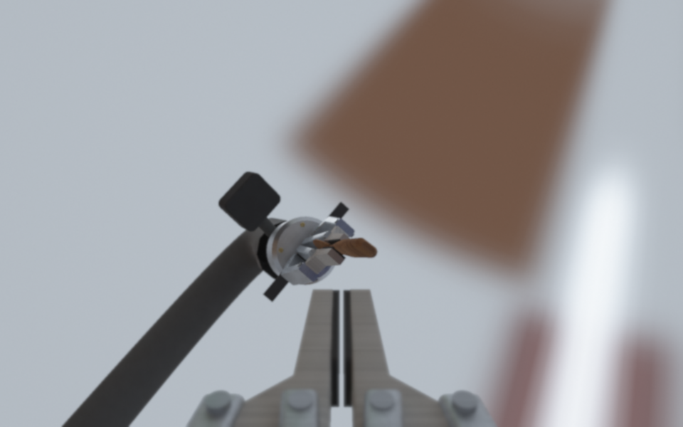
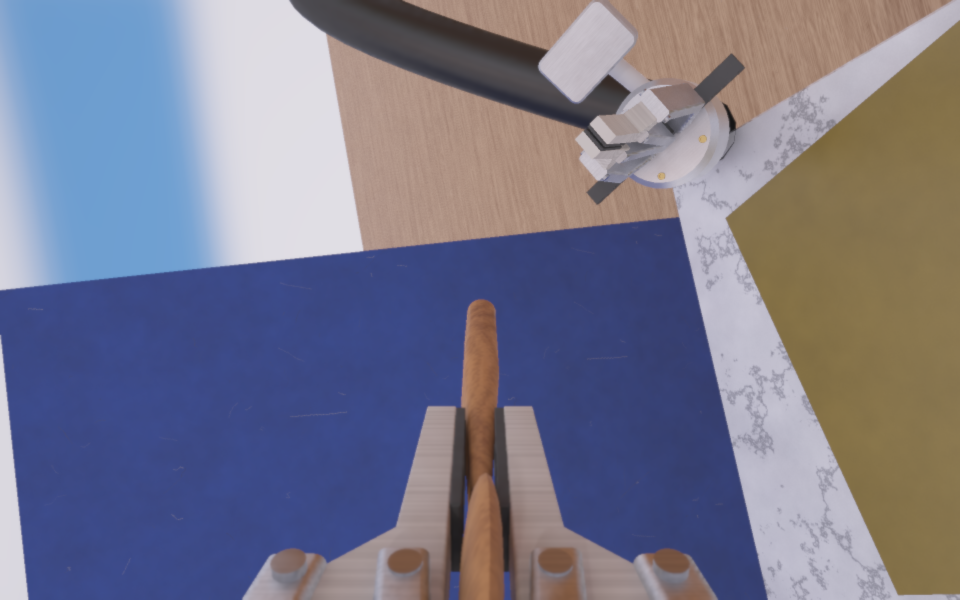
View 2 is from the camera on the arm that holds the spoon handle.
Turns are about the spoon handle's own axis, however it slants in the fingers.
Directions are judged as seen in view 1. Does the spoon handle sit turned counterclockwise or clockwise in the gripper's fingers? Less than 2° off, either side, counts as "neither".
counterclockwise
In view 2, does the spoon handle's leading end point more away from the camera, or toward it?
away
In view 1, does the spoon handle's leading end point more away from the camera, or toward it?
toward
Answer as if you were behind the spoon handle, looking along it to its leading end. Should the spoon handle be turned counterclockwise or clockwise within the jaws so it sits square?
counterclockwise
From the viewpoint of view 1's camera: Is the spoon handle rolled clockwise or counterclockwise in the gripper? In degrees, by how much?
counterclockwise, 5°
